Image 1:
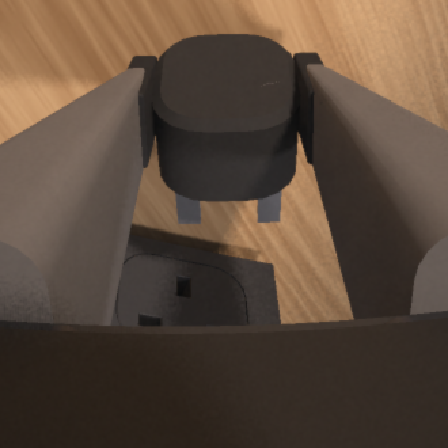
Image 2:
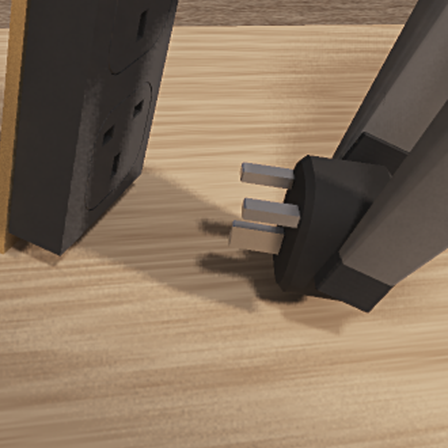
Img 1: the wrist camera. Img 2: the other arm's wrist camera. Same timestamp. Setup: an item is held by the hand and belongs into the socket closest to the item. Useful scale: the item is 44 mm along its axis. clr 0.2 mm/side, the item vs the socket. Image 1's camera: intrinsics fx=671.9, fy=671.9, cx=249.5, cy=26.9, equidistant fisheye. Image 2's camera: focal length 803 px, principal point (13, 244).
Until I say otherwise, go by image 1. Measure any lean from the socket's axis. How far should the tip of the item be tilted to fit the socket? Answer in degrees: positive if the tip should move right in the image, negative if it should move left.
-18.8°
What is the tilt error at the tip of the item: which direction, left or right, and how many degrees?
Right, 18.8°
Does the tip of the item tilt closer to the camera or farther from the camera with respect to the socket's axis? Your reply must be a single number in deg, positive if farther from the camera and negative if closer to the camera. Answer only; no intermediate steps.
9.5
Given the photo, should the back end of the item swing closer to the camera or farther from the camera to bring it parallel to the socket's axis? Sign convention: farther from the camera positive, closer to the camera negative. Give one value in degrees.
9.5
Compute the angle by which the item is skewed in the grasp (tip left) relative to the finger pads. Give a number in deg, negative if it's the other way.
0.0
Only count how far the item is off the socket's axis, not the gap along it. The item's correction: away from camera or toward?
Toward the camera.
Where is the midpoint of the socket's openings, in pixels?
(183, 303)
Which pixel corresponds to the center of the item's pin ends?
(228, 195)
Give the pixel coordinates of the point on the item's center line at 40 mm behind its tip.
(225, 84)
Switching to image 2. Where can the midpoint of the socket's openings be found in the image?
(119, 146)
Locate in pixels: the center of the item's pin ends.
(235, 214)
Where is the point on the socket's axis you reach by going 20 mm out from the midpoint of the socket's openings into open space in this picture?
(173, 167)
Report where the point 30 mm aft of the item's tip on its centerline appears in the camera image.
(331, 229)
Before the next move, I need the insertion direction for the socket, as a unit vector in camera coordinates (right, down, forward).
[-0.84, -0.39, 0.38]
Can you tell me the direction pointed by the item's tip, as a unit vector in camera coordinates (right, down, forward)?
[-0.98, -0.16, 0.13]
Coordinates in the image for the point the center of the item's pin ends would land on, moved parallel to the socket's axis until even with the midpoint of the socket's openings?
(115, 166)
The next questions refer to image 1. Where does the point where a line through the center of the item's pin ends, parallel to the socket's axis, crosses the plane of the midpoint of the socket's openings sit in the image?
(184, 285)
